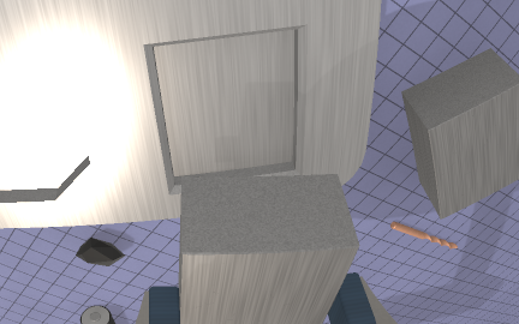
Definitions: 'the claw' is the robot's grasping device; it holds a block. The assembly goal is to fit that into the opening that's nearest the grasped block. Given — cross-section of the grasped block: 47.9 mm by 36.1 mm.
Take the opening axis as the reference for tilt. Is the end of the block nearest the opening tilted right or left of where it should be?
right
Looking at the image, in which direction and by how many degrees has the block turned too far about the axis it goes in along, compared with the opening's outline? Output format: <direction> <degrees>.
clockwise 7.2
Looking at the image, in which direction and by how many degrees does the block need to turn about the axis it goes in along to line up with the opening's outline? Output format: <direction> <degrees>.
counterclockwise 7.2
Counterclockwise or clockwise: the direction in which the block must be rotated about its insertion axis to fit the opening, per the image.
counterclockwise
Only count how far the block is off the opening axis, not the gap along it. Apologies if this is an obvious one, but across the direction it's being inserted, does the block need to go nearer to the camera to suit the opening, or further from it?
nearer
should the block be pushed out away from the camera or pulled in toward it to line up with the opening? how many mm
pulled in toward the camera, 17 mm
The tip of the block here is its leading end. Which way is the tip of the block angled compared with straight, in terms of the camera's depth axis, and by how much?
Toward the camera, 2.0°
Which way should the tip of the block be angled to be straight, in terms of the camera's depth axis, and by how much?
Away from the camera, 2.0°
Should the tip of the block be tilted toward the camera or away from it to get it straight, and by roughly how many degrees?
Away from the camera, 2.0°
